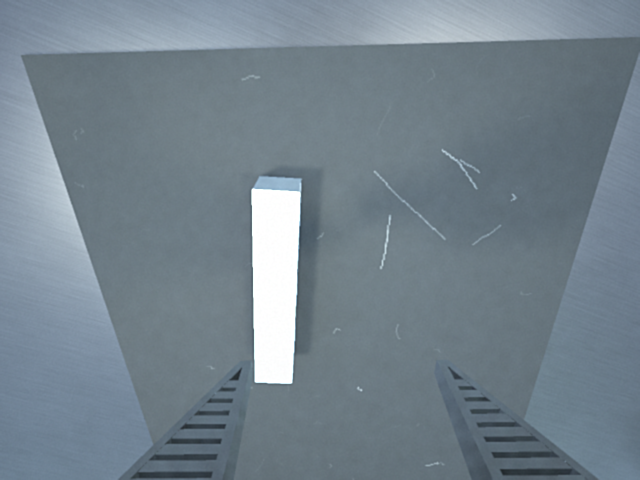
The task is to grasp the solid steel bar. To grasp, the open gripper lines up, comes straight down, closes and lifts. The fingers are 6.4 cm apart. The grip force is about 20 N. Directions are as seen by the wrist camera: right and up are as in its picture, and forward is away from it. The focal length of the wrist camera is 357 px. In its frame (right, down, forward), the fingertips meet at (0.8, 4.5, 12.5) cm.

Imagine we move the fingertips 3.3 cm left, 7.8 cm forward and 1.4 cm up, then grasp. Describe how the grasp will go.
It's held firmly, and lifts cleanly.

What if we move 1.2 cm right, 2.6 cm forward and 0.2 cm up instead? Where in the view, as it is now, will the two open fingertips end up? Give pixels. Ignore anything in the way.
(292, 341) and (443, 340)
